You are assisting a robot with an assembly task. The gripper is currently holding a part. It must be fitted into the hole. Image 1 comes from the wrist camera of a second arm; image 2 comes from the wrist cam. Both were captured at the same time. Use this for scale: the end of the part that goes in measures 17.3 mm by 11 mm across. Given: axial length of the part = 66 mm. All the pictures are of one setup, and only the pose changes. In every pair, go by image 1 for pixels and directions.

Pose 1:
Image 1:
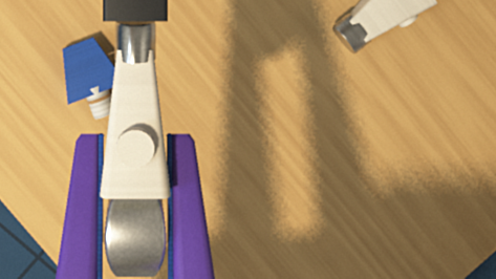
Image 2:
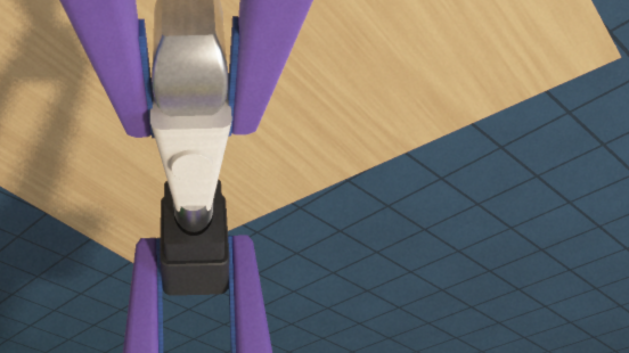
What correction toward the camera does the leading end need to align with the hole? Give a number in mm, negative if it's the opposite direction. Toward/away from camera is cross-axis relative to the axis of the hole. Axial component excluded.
0.0
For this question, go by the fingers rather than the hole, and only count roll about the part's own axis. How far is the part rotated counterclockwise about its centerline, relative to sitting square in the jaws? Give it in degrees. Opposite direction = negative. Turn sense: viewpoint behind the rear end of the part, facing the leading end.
0

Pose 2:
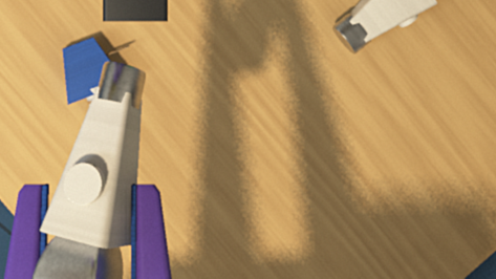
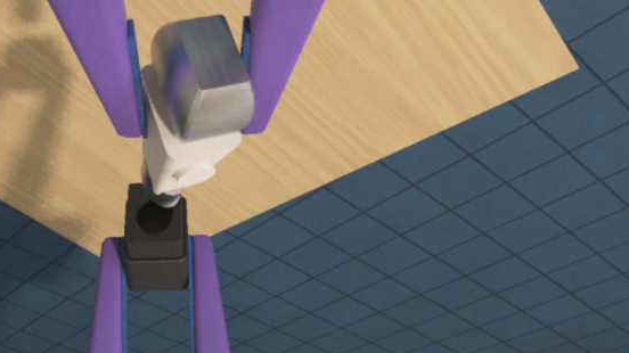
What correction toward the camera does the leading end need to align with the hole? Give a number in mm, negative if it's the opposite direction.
0.0
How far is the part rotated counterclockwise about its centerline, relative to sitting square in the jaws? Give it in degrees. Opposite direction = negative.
17

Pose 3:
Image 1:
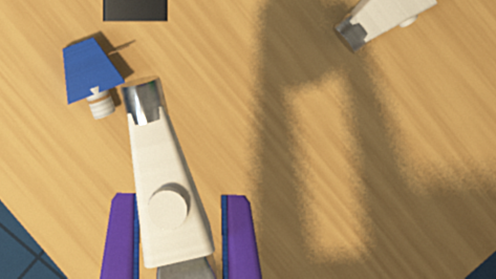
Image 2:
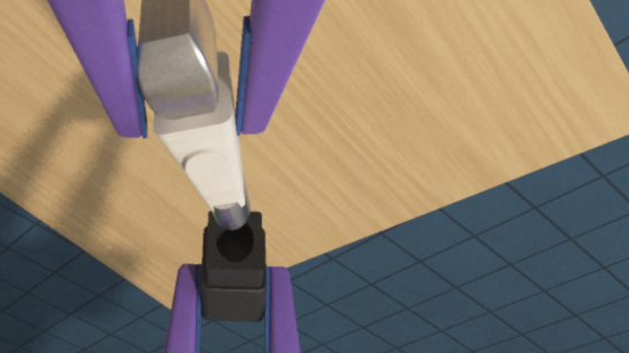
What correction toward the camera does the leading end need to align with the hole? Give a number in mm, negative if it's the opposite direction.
-2.4
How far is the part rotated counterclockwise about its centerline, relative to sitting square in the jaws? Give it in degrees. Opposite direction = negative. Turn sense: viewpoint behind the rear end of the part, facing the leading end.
-1

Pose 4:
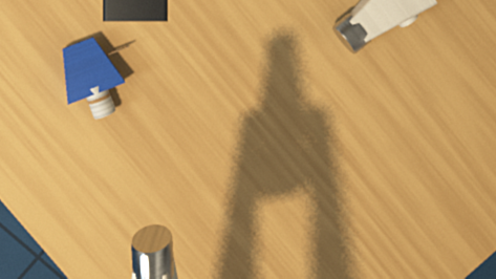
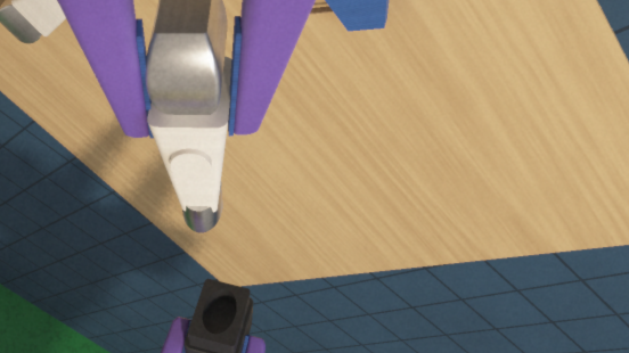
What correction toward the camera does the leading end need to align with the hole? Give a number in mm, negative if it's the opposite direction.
-1.4
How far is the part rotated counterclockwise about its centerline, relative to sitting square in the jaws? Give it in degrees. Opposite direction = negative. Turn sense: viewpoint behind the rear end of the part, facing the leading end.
-7

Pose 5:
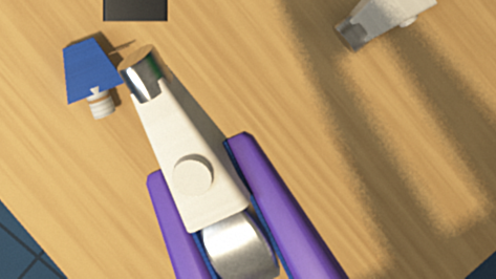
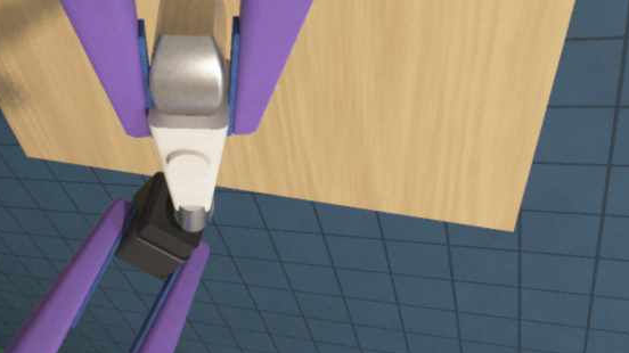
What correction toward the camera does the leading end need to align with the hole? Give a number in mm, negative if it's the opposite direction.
-6.1
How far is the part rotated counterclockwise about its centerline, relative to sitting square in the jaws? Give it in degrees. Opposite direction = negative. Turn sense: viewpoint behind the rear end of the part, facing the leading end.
-4

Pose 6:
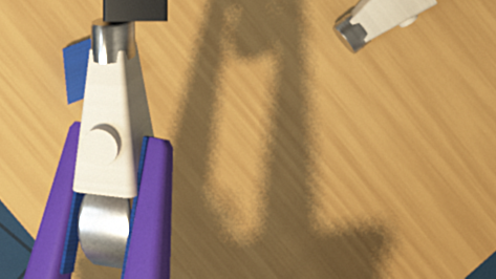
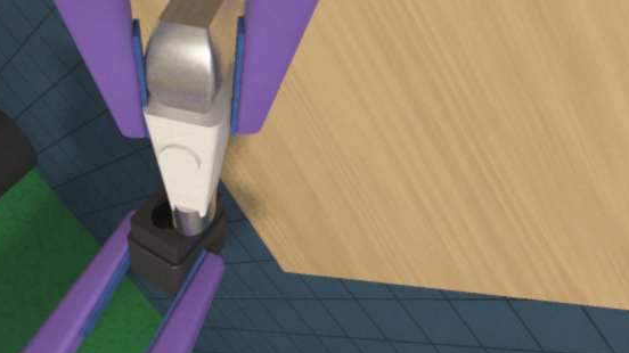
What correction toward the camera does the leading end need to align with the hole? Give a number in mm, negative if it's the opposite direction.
0.6
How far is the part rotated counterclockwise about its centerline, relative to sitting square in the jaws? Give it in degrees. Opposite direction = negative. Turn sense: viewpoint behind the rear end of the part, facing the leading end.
-19
